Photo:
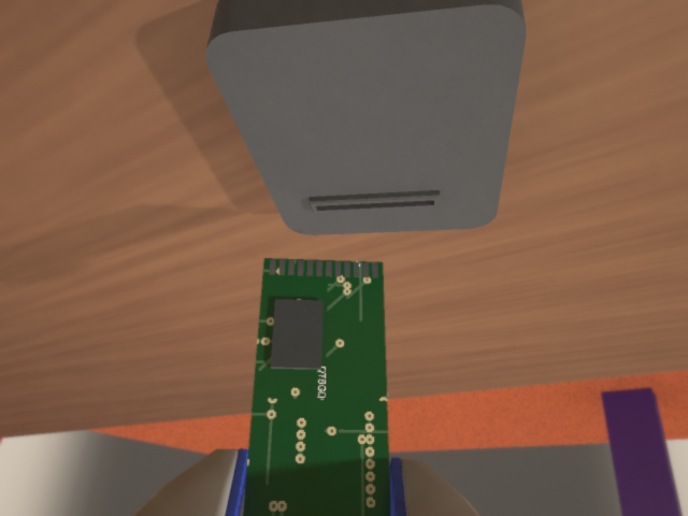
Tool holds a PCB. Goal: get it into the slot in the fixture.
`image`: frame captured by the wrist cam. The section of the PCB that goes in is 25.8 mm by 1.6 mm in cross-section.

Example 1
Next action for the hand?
Tilt the PCB's rear end 2.5 deg left, pivoting on its tip. Twist it 13.0 deg counterclockwise, as seen from its rear end. Shift the PCB 10.4 mm right and 4.7 mm to the near side. Then slide it straight in.
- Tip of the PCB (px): (323,261)
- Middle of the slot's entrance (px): (374,205)
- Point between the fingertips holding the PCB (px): (319,462)
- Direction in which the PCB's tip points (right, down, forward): [0.00, -0.89, 0.46]

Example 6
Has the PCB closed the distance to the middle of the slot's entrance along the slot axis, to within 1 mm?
No
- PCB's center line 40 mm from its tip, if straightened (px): (309,454)
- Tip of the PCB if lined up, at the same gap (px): (372,253)
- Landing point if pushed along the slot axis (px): (327,214)
